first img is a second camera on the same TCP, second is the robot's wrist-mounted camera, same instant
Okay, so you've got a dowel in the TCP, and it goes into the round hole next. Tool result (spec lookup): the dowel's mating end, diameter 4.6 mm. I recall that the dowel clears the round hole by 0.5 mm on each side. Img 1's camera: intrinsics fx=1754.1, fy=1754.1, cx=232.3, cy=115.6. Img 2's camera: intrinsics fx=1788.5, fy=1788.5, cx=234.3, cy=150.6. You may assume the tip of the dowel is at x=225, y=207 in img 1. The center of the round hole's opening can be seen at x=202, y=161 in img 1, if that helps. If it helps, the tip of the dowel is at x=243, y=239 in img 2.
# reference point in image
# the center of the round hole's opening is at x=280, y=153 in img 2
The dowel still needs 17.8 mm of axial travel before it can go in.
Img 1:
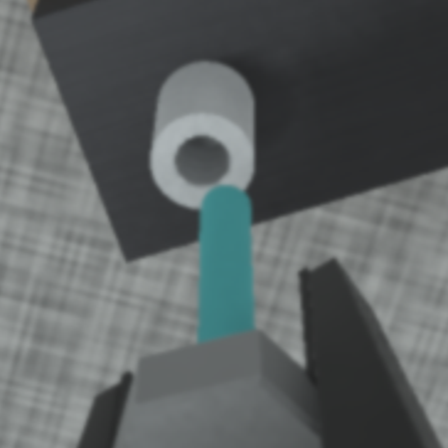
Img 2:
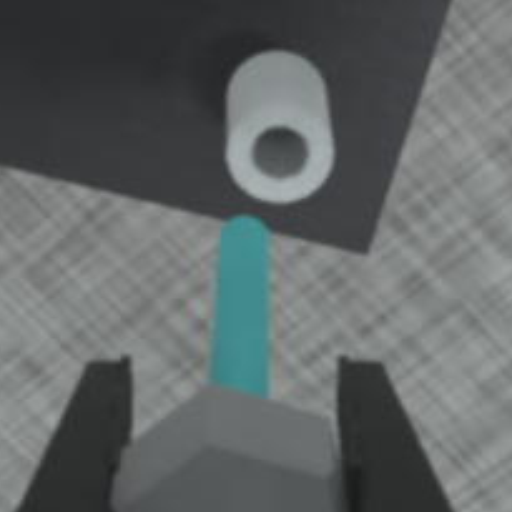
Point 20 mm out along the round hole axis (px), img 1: x=197, y=245
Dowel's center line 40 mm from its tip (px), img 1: x=227, y=431
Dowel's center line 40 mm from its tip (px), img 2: x=235, y=485
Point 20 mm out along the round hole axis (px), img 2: x=285, y=239
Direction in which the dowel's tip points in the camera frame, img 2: [0.02, -0.39, 0.92]
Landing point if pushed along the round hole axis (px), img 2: x=242, y=162
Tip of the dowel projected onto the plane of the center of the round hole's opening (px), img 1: x=227, y=135
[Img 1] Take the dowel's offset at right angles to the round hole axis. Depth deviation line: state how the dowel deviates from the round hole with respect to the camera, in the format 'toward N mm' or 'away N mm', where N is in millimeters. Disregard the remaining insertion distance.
toward 3.0 mm
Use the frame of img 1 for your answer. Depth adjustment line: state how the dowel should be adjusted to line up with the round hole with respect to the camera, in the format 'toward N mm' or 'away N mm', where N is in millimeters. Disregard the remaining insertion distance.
away 3.0 mm
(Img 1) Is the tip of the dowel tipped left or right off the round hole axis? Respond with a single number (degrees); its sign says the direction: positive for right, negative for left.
-1
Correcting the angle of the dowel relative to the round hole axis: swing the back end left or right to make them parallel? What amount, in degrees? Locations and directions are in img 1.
Left, 1°
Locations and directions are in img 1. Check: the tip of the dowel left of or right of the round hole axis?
Right
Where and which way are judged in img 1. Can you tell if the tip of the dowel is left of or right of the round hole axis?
Right
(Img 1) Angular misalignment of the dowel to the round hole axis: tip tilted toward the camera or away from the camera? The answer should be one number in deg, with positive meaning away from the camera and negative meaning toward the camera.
1
